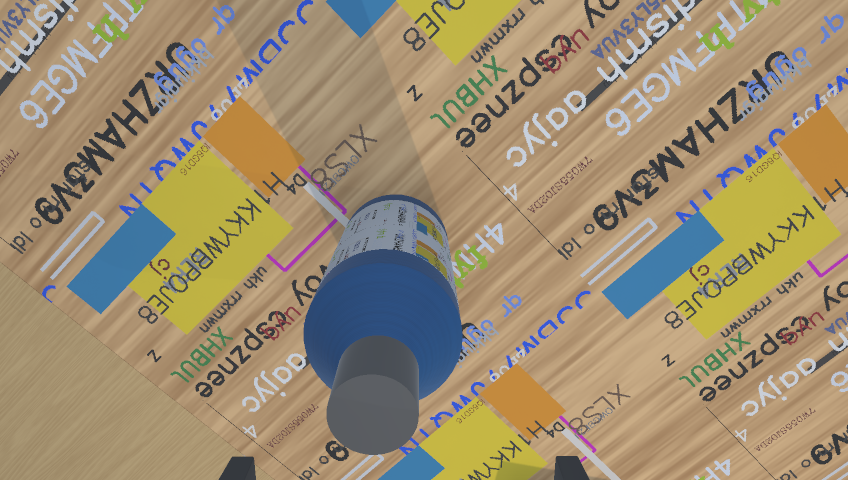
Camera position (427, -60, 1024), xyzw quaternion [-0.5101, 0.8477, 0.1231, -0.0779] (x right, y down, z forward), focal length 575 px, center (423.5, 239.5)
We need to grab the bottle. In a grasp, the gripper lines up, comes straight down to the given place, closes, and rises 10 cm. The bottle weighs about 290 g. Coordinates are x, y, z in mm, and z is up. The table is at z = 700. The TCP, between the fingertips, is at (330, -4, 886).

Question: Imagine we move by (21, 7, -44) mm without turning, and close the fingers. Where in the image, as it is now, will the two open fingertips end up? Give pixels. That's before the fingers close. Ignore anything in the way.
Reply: (240, 357) and (482, 357)

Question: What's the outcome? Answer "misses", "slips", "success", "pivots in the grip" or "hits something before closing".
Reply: success

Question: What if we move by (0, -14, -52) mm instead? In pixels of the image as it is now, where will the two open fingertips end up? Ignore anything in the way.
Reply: (327, 367) and (557, 367)

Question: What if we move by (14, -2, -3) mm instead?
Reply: (237, 432) and (536, 431)

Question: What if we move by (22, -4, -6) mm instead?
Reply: (232, 403) and (531, 402)

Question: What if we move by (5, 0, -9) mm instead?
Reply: (255, 447) and (540, 446)

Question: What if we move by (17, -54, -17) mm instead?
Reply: (395, 324) and (684, 324)
